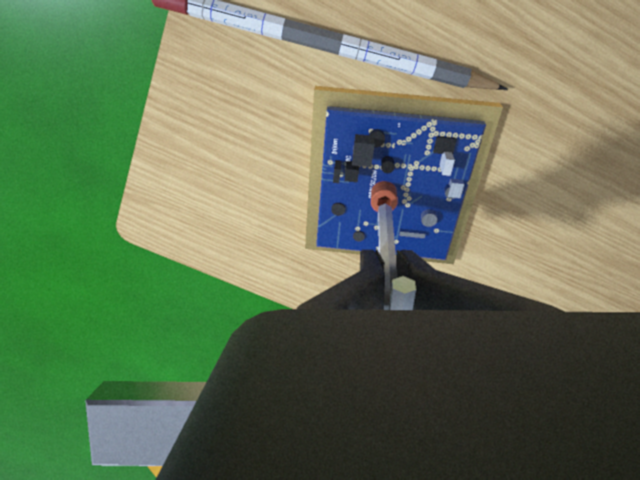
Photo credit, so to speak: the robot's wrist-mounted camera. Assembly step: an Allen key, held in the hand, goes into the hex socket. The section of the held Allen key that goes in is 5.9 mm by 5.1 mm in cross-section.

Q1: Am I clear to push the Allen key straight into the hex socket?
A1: Not yet. Twist the Allen key 4° clockwise, as seen from its rear end. Then guide it straight in.

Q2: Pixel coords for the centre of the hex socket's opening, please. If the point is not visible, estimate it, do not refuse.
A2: (384, 202)

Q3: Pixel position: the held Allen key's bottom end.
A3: (384, 209)

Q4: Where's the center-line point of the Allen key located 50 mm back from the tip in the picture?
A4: (389, 297)

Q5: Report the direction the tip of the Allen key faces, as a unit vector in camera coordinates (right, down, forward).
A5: [0.09, -0.59, 0.80]

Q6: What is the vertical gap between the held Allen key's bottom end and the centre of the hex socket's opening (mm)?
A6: 5.5 mm

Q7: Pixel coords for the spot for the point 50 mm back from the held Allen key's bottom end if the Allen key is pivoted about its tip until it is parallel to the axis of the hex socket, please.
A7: (389, 296)
